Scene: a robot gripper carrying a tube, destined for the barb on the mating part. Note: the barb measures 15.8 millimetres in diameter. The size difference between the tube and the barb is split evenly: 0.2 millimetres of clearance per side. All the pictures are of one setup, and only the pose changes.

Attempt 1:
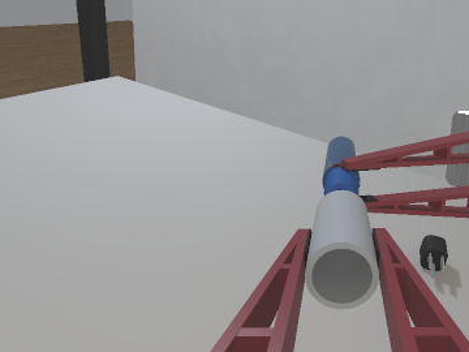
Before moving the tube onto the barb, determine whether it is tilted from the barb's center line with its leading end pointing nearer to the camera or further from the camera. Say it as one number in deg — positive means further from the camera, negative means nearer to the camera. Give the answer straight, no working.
0
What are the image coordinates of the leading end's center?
(341, 214)
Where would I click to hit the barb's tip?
(341, 196)

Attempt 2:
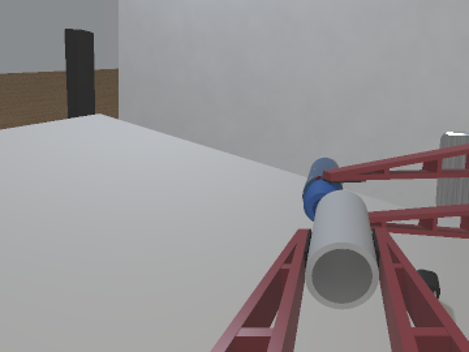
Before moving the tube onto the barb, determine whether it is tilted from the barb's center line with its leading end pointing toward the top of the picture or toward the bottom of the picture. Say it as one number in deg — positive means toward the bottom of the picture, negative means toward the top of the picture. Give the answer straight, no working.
-6
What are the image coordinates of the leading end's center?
(341, 214)
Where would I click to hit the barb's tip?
(322, 208)

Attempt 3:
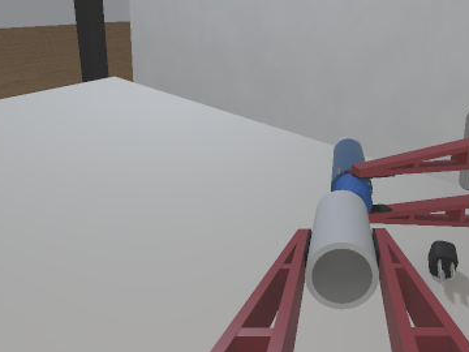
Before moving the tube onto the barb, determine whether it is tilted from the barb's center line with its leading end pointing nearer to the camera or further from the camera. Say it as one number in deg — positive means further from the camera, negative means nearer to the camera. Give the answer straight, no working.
0
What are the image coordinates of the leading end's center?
(341, 214)
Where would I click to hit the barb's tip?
(353, 207)

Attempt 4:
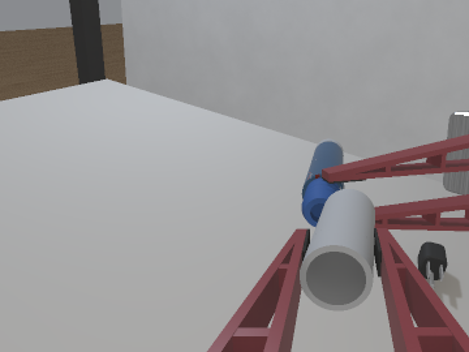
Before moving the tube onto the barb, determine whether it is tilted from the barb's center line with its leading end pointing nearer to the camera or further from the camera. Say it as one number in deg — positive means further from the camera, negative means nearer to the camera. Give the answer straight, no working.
-2
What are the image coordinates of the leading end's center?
(349, 213)
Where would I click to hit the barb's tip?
(320, 213)

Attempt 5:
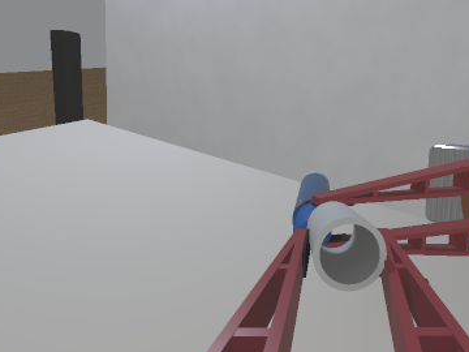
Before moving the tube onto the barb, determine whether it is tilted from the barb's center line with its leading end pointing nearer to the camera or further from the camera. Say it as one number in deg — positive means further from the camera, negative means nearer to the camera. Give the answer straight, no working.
7
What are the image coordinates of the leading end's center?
(332, 227)
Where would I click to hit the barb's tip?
(312, 235)

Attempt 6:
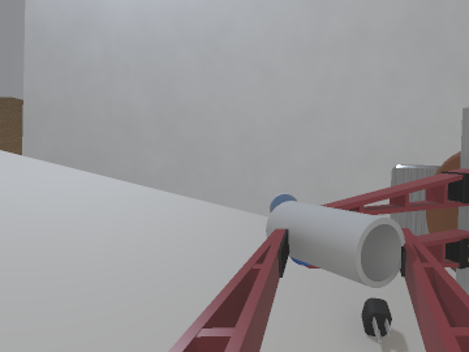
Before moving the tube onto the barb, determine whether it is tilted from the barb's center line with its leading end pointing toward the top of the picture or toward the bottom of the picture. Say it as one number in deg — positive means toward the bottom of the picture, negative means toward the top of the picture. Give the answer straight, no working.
0
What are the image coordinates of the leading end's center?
(289, 227)
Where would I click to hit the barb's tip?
(308, 249)

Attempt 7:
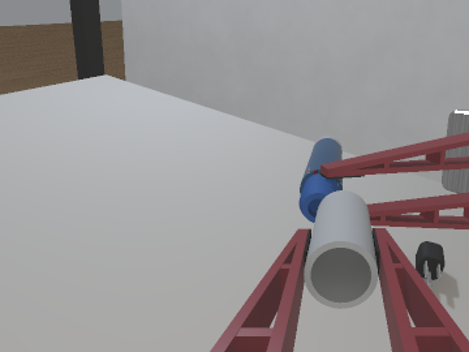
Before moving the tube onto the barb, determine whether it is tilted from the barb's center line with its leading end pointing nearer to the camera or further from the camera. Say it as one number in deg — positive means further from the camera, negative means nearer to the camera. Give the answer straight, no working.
1
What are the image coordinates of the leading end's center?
(342, 215)
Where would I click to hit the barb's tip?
(318, 208)

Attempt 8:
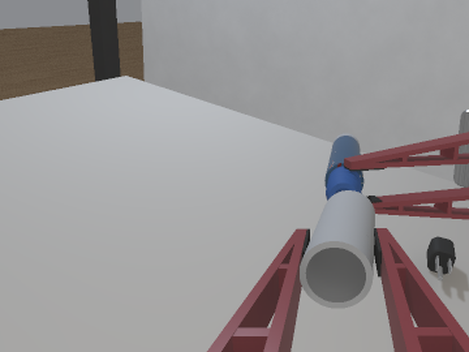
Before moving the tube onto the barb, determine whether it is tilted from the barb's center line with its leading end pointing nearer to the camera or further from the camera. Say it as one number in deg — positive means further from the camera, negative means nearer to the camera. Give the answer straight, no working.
0
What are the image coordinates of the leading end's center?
(349, 215)
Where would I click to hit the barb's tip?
(343, 197)
